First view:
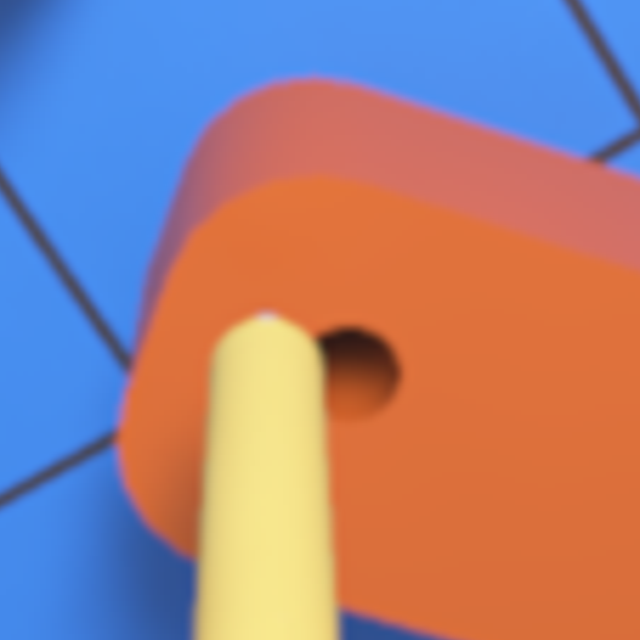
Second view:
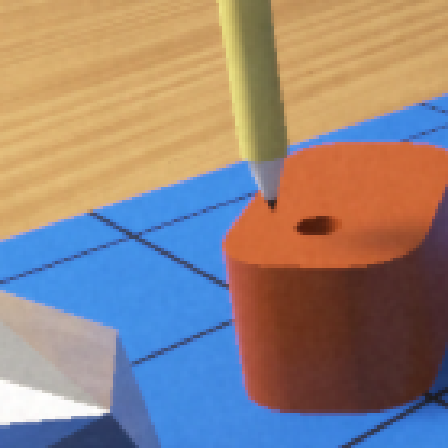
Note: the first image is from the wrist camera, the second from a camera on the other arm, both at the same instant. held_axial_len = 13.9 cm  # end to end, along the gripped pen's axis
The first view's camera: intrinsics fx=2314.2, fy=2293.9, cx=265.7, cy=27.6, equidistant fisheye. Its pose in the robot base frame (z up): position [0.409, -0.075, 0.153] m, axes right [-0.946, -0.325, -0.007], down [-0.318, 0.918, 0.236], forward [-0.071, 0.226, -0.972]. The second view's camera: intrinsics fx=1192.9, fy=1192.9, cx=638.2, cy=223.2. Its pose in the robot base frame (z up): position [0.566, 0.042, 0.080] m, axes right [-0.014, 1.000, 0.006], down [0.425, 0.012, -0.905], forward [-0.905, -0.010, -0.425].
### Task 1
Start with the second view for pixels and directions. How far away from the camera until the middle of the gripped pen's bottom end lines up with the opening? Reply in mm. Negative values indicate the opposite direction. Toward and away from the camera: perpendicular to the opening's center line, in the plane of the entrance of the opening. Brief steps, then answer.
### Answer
The second view: leading end at [272, 210], opening at [318, 225]
The first view: leading end at [266, 317], opening at [348, 374]
Let g be the gap along the axis, d the offset away from the second view's camera, and s the offset to the right in the second view
s ≈ -7.0 mm
In the second view it looks 3.3 mm out along the axis: 0.91 g + 0.41 d + 0.01 s = 3.3
In the first view it looks -5.5 mm across the axis (right is positive): 1.0 d - 0.09 s = -5.5
Solving: g = 6.5 mm, d = -6.1 mm
So: 6.1
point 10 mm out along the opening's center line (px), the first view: [352, 427]
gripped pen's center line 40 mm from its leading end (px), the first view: [266, 575]
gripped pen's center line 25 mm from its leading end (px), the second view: [252, 61]
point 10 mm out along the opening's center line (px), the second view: [312, 171]
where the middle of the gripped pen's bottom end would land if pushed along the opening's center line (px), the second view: [277, 246]
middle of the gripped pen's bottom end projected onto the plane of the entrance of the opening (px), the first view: [266, 286]
